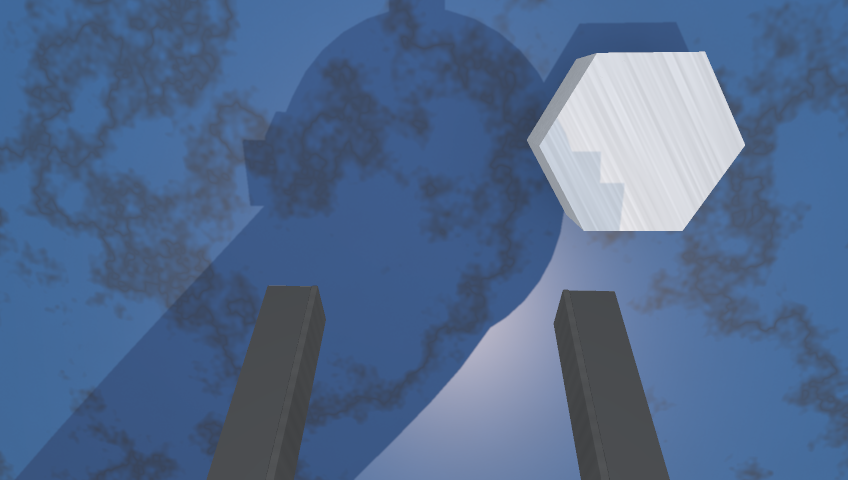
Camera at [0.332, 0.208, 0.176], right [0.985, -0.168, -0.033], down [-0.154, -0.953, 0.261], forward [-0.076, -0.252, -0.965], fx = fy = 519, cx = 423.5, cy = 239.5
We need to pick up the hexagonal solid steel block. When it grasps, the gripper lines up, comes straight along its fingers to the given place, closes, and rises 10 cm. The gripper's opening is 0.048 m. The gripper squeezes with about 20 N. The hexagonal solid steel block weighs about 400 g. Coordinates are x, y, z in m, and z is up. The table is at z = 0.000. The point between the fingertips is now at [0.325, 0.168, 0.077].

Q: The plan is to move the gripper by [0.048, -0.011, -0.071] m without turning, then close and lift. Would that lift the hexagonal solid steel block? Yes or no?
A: No

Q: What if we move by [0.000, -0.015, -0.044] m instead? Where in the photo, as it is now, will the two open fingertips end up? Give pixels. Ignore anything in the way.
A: [366, 292] and [530, 295]

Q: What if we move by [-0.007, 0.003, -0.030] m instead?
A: [318, 253] and [504, 255]

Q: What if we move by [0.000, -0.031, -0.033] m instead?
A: [372, 361] and [544, 365]

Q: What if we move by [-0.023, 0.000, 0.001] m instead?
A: [211, 321] and [444, 325]

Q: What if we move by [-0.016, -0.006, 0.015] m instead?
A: [228, 377] and [491, 382]

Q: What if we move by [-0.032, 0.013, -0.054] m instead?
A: [251, 212] and [408, 214]

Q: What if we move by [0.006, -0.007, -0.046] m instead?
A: [383, 263] and [547, 265]

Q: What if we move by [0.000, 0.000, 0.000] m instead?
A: [321, 302] and [556, 306]
